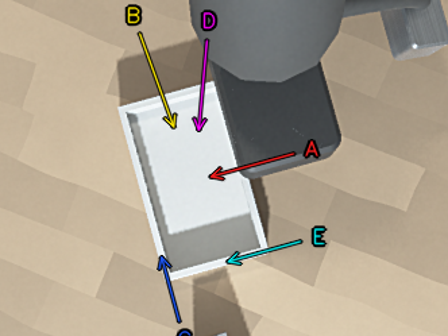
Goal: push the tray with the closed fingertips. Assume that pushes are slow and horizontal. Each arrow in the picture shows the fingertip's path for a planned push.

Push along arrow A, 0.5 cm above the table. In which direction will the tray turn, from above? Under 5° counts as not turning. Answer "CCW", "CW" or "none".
none
